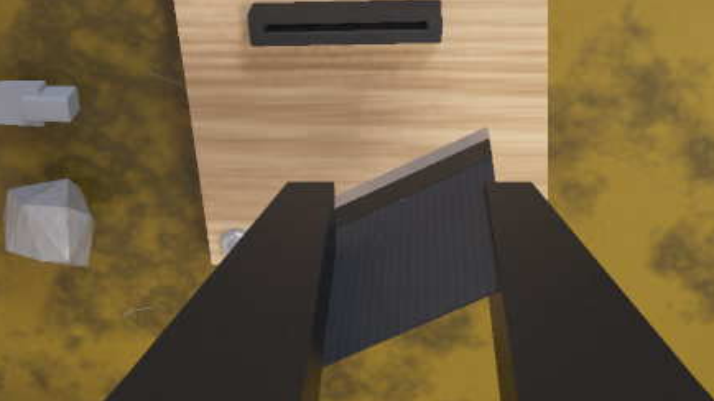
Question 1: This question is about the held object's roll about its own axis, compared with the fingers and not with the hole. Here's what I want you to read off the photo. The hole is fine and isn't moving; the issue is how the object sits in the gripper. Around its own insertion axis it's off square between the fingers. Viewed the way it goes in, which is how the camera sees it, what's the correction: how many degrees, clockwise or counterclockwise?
27 degrees clockwise
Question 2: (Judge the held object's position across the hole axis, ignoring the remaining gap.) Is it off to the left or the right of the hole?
right
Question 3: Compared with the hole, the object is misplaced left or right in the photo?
Right
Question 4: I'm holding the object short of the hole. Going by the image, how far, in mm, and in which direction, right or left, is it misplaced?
14.2 mm, right
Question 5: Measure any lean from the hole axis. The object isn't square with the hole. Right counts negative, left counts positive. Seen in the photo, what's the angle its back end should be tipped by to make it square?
2°
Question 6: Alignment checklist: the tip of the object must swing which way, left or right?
right
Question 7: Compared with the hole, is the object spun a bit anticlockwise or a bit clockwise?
anticlockwise
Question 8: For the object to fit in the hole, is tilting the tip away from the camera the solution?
No
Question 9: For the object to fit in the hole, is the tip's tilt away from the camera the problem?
Yes
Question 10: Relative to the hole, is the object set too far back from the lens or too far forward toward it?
Too far back from the lens, 11.0 mm.
